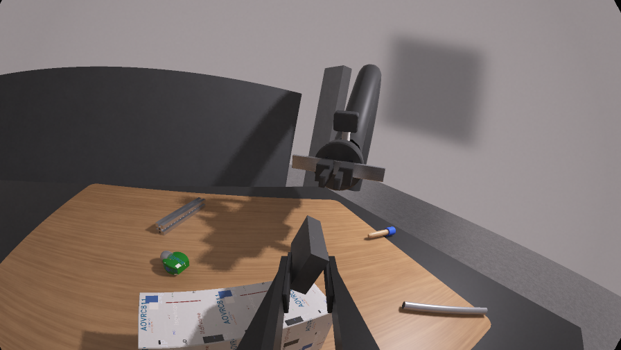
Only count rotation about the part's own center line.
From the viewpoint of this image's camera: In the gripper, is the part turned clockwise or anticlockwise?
Clockwise
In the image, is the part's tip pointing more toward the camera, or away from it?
Away
